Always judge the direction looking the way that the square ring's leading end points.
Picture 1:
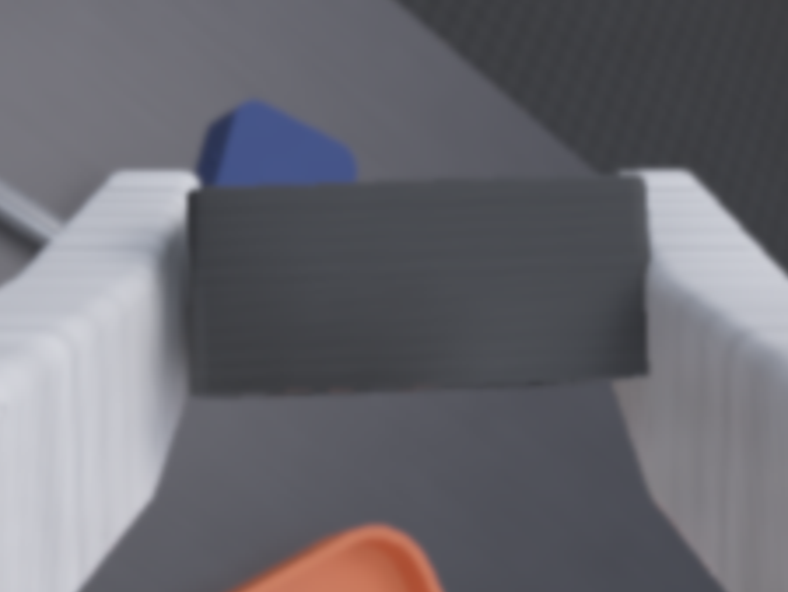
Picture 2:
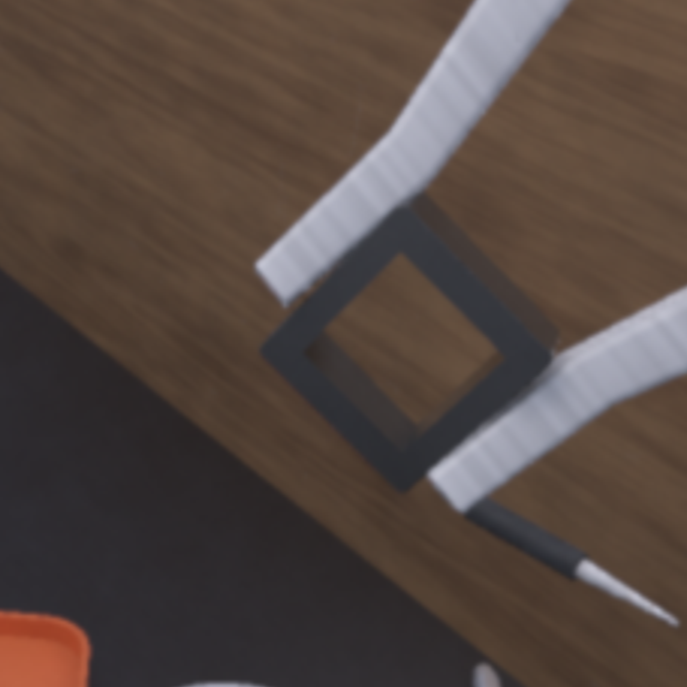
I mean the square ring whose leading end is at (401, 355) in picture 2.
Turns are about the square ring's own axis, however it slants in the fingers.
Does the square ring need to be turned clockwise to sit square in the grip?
No
